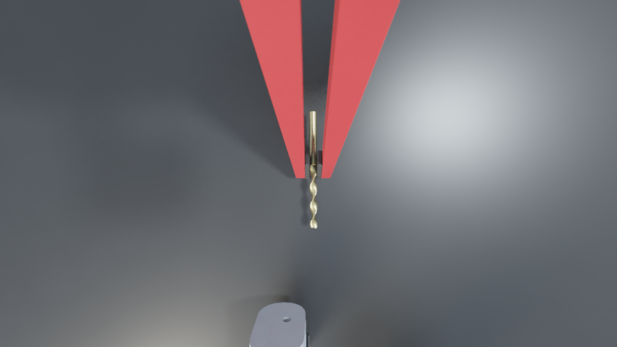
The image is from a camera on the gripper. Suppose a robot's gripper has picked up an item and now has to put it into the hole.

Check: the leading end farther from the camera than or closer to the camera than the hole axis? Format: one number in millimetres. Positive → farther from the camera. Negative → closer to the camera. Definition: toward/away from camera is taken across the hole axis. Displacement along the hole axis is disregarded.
14
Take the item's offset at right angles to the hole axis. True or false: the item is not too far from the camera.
False
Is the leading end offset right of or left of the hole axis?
Right
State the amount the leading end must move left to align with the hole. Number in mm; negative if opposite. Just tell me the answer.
12
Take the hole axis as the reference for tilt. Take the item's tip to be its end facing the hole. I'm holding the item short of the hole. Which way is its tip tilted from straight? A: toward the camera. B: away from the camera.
B
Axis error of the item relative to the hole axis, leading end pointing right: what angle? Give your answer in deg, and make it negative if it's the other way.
-1
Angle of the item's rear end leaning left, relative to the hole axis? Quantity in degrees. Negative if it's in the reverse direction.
-1
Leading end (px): (313, 227)
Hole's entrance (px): (286, 319)
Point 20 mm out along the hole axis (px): (285, 271)
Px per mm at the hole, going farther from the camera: 1.4
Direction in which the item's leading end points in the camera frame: [0.01, 0.99, 0.12]
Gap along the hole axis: 33 mm
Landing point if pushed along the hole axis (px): (315, 300)
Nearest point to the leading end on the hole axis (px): (284, 237)
